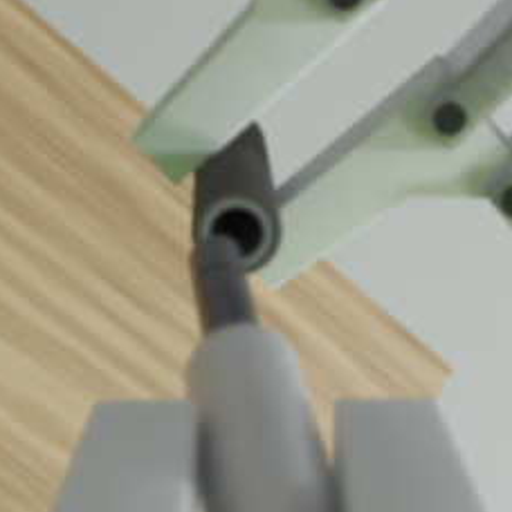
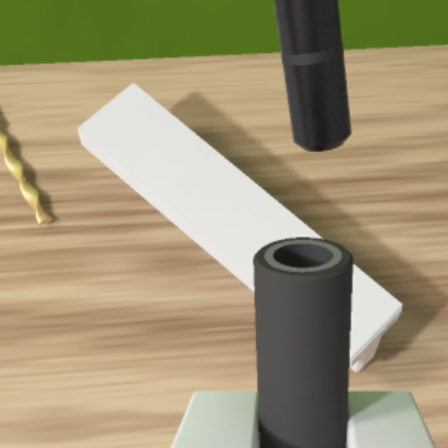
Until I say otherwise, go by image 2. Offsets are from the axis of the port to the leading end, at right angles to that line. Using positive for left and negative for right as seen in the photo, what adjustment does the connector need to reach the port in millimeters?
+2.1 mm
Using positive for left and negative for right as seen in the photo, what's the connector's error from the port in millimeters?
-2.1 mm
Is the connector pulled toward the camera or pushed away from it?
pushed
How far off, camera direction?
1.9 mm too far from the camera.
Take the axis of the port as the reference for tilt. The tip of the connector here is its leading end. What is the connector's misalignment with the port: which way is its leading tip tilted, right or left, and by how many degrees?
Right, 8 degrees
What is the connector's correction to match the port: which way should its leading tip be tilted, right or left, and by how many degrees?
Left, 8 degrees
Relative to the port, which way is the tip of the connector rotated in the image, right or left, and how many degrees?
Right, 8 degrees
